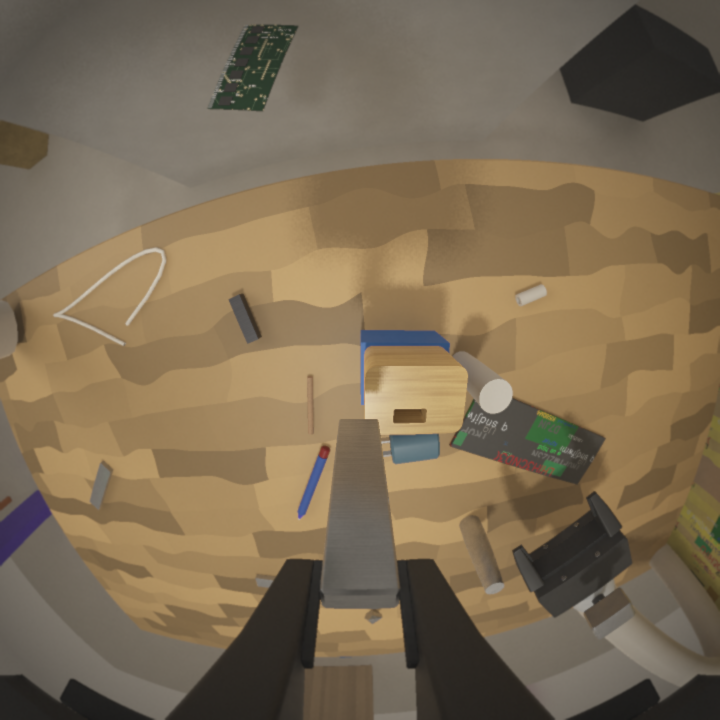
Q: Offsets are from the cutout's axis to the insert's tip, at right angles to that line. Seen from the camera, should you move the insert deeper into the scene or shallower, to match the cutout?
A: Deeper
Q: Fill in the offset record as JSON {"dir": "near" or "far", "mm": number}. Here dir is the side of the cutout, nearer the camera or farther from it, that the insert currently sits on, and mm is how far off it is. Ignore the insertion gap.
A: {"dir": "near", "mm": 11.9}
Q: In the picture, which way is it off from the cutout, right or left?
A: left
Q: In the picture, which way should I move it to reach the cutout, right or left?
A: right
